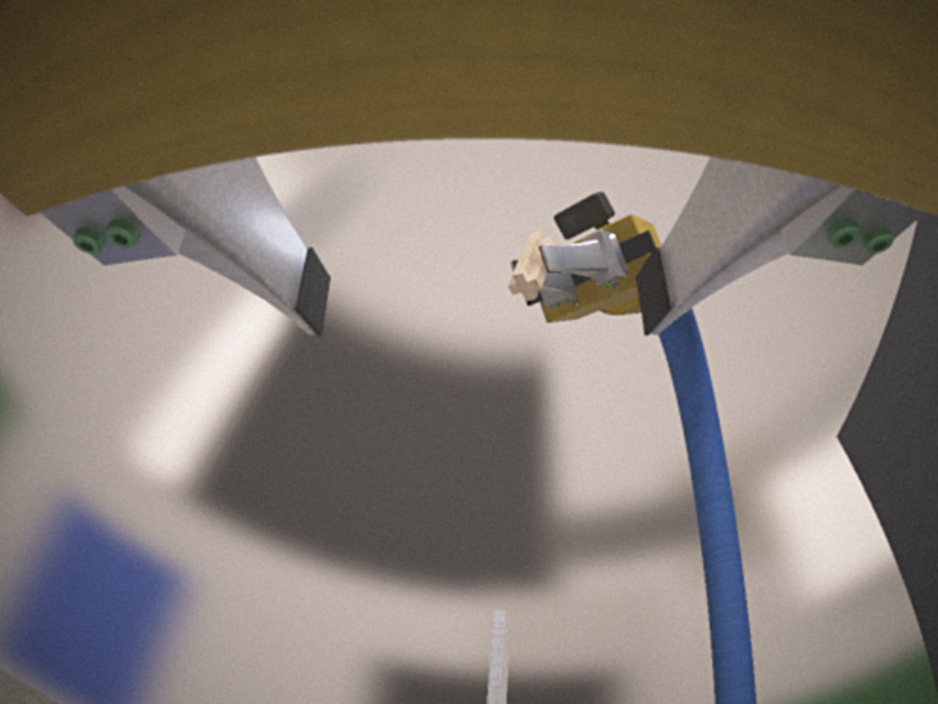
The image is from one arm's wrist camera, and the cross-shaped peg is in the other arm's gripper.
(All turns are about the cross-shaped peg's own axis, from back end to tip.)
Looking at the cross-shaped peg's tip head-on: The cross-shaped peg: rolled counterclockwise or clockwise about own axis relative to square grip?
Clockwise

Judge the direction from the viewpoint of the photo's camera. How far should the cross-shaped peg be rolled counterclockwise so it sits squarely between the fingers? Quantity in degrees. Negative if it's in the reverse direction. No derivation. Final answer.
+12
